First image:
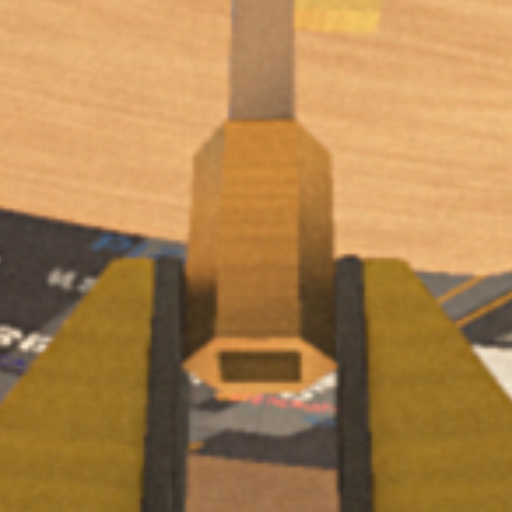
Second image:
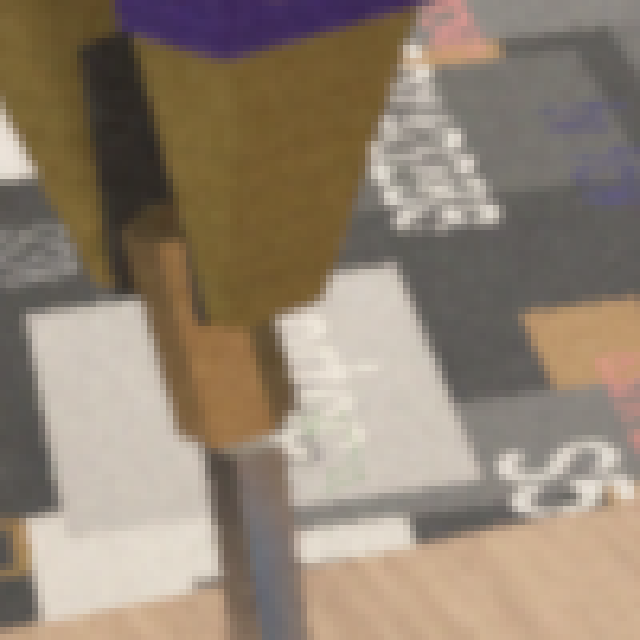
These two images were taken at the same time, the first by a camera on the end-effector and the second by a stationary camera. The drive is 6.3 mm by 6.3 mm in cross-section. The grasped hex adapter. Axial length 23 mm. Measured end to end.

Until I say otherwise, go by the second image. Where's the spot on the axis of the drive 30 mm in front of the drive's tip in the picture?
x=204, y=161

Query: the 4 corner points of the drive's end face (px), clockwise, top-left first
x=199, y=444, x=250, y=426, x=286, y=440, x=235, y=458

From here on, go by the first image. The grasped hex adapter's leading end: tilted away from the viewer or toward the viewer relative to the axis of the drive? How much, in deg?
8° away

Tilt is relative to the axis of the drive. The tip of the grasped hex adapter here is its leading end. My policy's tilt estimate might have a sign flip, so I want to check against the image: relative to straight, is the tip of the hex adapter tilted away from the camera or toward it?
The tip is tilted away from the camera.

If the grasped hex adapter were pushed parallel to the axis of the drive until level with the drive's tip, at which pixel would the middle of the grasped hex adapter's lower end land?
x=262, y=133

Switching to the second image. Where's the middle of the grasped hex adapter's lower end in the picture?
x=239, y=422

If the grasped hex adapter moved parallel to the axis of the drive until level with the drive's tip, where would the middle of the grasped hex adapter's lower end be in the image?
x=242, y=442

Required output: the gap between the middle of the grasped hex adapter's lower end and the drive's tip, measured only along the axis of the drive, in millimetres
2.2

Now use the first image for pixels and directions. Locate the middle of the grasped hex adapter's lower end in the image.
x=262, y=152

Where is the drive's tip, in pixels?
x=263, y=133

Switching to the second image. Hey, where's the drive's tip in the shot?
x=242, y=442

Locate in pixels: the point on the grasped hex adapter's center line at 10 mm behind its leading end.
x=215, y=334

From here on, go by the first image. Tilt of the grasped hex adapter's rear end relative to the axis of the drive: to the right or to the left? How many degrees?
0°

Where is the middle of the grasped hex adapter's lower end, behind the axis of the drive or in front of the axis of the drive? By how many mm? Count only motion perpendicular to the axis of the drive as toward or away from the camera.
0.1 mm in front

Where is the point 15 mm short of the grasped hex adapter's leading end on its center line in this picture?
x=260, y=286

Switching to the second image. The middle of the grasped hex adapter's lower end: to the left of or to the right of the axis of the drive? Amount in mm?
0.1 mm left
